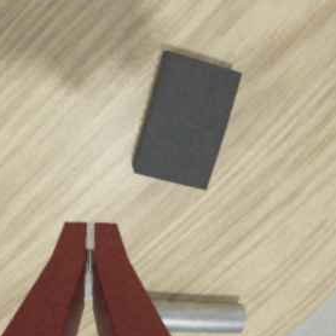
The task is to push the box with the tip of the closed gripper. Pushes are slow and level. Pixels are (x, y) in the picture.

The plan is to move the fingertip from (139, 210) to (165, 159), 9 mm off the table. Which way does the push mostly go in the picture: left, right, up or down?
up

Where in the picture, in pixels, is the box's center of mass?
(185, 120)

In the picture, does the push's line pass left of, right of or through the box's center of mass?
Through it

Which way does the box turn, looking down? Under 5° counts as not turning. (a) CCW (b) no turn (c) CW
b
